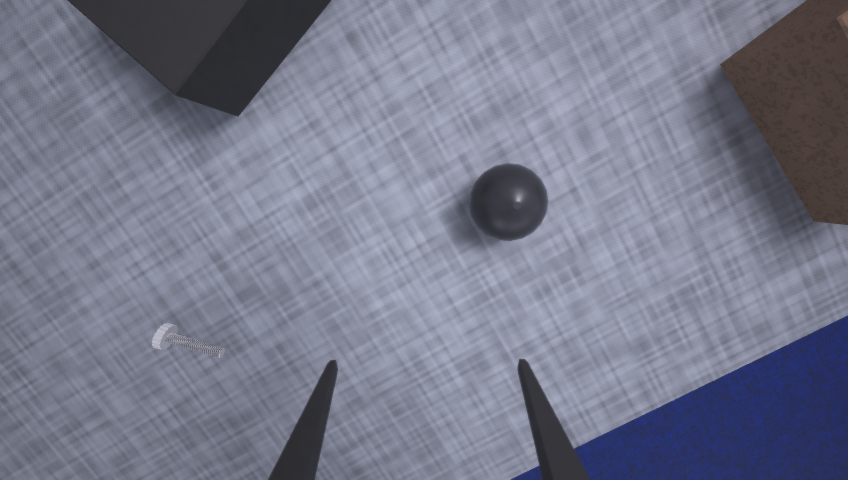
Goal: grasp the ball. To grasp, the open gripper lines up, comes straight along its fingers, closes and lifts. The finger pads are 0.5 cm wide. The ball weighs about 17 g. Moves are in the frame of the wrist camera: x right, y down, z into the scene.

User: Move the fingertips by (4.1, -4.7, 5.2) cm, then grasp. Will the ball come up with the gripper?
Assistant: No

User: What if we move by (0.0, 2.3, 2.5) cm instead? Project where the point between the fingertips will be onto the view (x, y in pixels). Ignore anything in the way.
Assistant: (426, 401)

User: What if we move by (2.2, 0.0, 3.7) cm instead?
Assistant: (480, 332)

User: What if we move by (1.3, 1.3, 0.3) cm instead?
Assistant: (469, 403)

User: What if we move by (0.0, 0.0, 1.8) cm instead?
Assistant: (427, 346)
